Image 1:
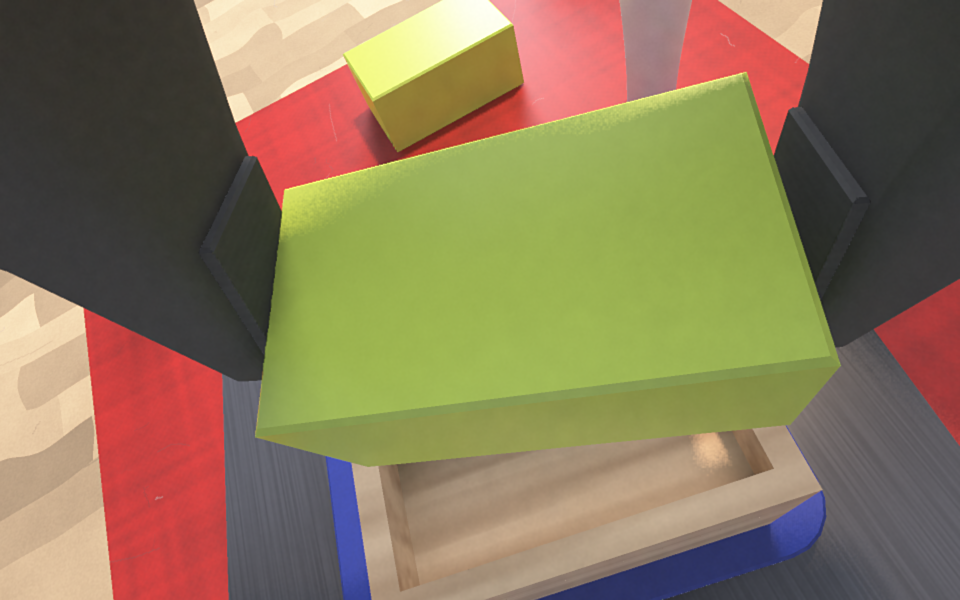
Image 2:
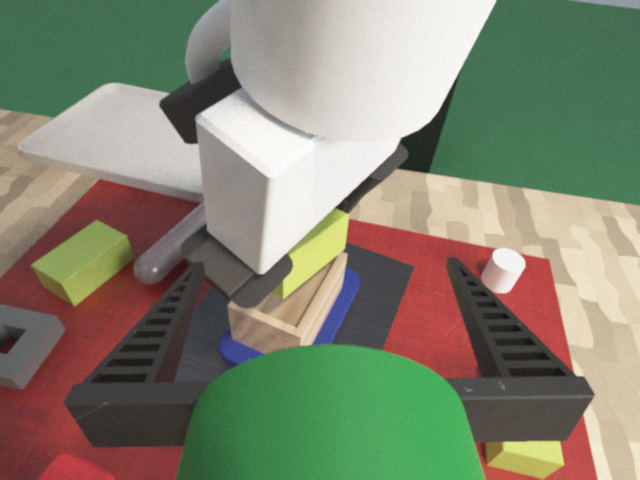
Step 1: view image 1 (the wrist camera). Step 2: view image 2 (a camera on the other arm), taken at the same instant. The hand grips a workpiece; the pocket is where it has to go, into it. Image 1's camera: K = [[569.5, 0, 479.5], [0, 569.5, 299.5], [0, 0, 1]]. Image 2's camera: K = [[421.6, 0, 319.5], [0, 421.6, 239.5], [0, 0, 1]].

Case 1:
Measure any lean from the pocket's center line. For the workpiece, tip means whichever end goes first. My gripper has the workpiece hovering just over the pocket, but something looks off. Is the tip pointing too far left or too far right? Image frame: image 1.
Too far right.
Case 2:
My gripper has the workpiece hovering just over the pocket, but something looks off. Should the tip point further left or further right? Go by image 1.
Further left.
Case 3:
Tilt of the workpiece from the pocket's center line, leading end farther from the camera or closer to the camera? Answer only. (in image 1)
Farther
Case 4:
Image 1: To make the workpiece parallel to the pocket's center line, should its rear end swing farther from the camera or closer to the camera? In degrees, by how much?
Farther, 4 degrees
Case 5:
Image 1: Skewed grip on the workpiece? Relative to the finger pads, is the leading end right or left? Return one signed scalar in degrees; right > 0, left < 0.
13
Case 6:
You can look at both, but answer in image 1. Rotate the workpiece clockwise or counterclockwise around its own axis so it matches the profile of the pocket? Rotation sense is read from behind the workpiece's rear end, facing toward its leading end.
Counterclockwise
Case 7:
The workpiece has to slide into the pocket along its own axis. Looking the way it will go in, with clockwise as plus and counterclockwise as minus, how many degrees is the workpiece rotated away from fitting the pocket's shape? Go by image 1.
+14°
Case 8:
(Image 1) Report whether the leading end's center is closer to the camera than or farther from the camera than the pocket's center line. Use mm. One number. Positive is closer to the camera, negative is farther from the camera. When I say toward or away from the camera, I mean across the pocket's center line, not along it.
-4.0
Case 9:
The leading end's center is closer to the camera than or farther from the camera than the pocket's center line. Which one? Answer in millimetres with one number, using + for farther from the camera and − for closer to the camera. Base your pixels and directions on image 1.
4.0
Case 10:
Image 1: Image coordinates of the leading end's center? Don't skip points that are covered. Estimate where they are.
[547, 336]
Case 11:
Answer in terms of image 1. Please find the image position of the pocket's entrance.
[545, 419]
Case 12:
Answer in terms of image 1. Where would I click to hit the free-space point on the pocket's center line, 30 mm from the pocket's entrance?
[517, 352]
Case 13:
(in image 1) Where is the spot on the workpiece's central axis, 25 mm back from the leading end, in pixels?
[499, 259]
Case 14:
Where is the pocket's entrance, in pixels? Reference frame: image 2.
[291, 278]
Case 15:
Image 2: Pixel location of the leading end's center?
[294, 260]
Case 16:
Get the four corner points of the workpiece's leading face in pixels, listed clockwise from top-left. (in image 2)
[242, 272], [304, 229], [342, 249], [283, 298]
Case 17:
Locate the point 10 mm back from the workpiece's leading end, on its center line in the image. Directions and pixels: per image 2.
[295, 247]
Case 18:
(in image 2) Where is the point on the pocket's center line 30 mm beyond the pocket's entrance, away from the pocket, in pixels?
[292, 245]
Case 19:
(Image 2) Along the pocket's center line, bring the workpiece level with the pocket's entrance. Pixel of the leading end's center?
[293, 285]
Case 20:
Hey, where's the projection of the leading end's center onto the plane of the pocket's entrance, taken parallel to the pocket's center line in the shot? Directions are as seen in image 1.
[562, 391]
